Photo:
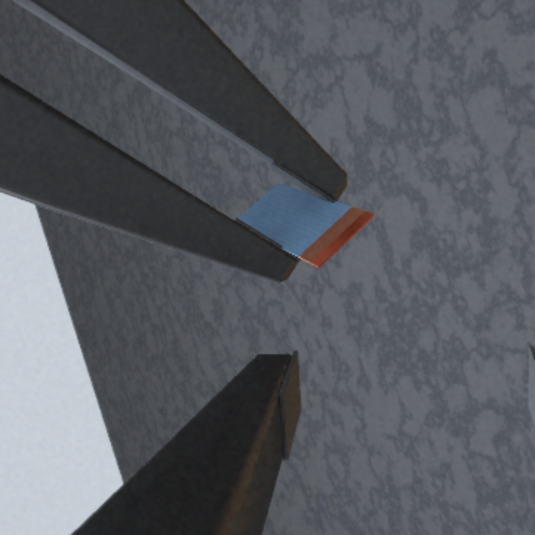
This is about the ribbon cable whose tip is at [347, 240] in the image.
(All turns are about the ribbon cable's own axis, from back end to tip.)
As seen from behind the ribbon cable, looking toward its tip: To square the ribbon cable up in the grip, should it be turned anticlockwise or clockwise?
Clockwise
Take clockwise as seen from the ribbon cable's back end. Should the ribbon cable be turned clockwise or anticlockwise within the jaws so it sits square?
Clockwise
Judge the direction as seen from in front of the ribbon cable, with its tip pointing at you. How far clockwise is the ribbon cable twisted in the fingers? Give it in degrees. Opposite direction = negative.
16
